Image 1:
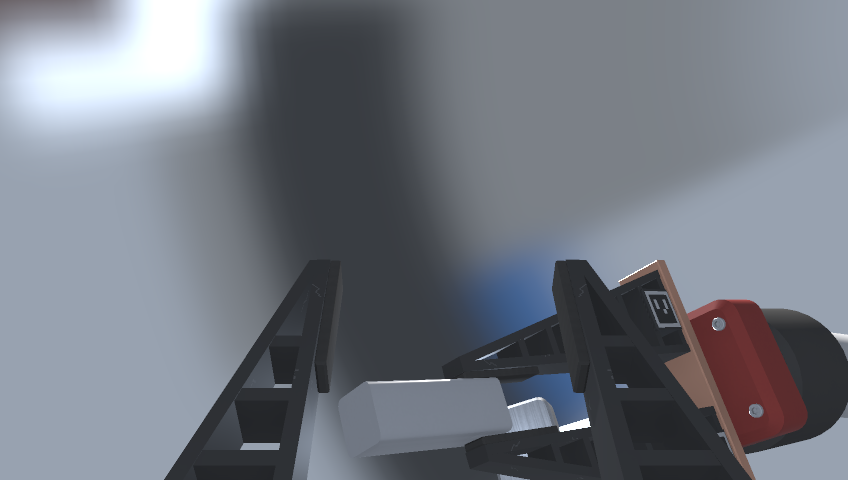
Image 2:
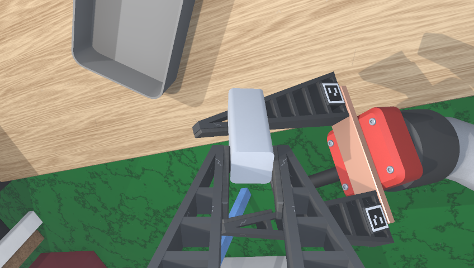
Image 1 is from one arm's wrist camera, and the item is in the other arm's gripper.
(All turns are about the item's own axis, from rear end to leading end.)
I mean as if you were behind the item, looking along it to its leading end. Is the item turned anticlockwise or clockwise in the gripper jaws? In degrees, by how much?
clockwise, 3°
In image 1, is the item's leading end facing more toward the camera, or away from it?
toward
